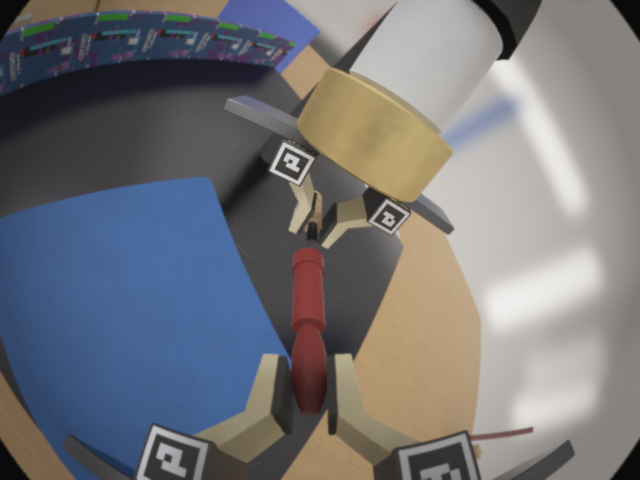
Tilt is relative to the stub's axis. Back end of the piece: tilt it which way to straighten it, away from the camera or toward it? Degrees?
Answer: Toward the camera, 4°
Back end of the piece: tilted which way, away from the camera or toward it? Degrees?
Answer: Away from the camera, 4°
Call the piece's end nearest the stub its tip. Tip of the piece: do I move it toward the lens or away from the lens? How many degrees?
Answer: Away from the lens, 4°
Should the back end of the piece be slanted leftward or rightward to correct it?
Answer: It should be slanted leftward.
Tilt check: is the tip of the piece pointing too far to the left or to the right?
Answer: left
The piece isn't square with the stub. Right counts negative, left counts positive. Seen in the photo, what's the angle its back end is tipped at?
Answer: -3°
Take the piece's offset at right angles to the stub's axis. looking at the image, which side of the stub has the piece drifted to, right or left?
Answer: left
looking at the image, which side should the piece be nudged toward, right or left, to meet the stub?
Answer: right
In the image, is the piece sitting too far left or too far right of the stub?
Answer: Left
